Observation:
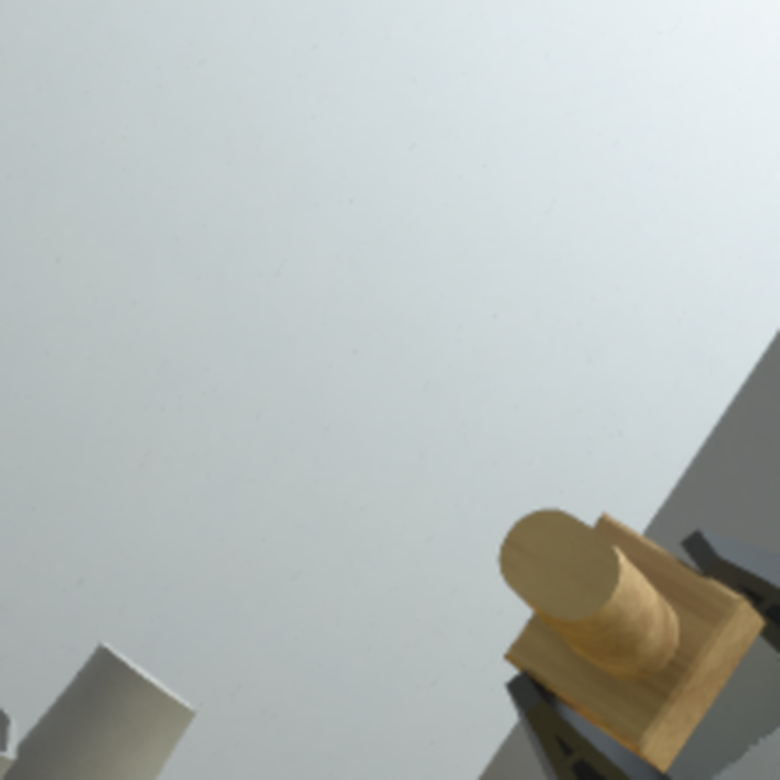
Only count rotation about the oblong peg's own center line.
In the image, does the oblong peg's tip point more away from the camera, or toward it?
Toward

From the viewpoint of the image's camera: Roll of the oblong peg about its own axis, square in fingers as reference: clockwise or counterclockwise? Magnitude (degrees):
Counterclockwise, 19 degrees

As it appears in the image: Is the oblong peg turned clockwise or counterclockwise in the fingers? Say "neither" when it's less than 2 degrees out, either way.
Counterclockwise
